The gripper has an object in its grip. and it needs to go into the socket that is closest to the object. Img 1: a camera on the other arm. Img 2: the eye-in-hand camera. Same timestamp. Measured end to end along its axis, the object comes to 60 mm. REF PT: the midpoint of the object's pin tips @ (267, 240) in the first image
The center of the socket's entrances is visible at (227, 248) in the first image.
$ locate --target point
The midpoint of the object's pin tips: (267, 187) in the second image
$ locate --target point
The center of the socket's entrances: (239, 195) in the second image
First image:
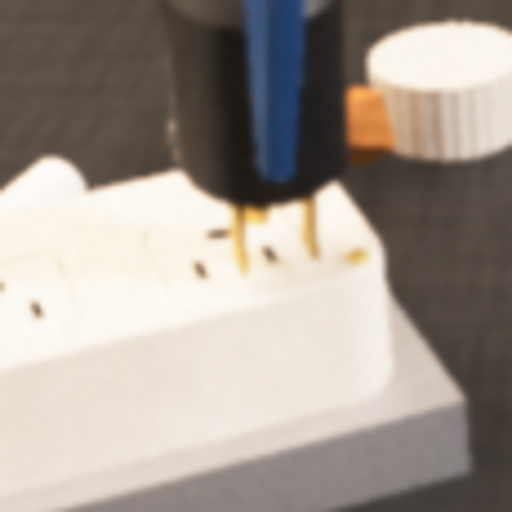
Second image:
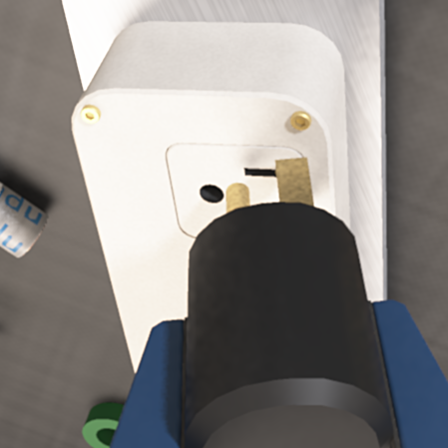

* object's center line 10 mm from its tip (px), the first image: (264, 197)
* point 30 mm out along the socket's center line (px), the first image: (207, 100)
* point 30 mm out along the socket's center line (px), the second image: (208, 305)
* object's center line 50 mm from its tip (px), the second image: (285, 400)
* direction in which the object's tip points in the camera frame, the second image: [-0.06, -0.58, 0.82]
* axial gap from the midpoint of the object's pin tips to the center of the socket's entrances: 3.9 mm
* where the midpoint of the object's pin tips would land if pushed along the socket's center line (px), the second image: (270, 174)
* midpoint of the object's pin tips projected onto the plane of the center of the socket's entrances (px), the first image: (269, 258)
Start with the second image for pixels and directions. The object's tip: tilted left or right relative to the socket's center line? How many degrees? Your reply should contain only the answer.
left, 12.2°
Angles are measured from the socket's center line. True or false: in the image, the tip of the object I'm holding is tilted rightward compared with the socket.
False
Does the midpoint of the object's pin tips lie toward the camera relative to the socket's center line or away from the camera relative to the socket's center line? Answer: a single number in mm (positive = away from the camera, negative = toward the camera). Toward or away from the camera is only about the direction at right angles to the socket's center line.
-7.6
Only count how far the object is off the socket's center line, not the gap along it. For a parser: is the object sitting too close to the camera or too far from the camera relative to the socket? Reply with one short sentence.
It is too close to the camera.
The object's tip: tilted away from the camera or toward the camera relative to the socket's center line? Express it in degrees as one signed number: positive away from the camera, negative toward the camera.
3.4
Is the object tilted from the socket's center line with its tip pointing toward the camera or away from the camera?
away
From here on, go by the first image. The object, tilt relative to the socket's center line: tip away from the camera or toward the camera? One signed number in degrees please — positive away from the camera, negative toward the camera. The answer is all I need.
12.4
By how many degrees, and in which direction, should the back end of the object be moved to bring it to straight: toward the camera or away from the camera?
12.4°, away from the camera
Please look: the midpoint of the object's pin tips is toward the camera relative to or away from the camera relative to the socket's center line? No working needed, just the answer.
toward
